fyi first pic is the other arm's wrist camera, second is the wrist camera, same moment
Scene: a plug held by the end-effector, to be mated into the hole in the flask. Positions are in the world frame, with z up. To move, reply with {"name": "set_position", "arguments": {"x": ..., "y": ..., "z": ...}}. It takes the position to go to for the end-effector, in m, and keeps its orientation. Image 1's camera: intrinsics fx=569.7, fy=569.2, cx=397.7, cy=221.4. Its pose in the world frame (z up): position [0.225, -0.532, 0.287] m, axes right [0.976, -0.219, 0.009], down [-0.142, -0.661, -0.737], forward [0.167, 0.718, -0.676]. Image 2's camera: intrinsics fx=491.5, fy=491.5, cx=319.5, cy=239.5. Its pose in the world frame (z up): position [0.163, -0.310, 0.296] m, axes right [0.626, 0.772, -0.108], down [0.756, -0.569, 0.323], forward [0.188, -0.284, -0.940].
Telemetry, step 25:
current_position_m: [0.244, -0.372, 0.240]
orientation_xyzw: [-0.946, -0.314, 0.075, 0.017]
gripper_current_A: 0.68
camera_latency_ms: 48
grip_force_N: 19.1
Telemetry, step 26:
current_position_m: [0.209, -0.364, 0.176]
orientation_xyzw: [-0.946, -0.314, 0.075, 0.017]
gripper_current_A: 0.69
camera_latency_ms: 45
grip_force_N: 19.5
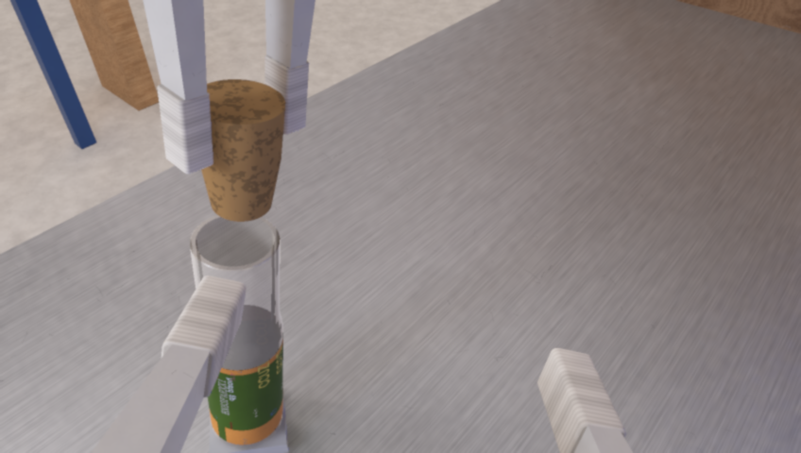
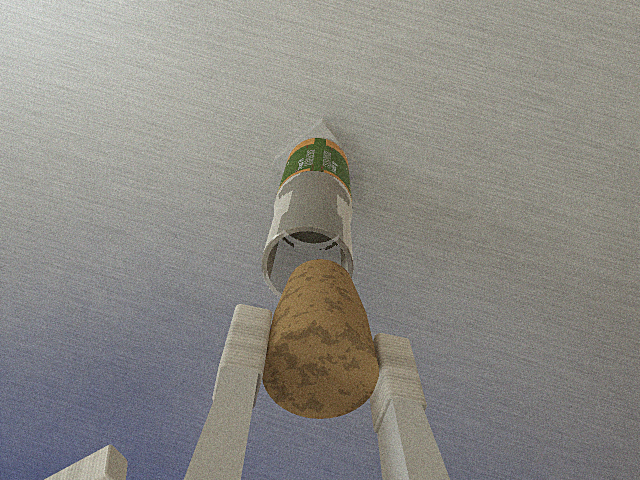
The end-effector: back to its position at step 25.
{"name": "set_position", "arguments": {"x": 0.244, "y": -0.372, "z": 0.240}}
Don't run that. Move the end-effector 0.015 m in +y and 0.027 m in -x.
{"name": "set_position", "arguments": {"x": 0.182, "y": -0.349, "z": 0.176}}
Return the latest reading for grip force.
19.5 N
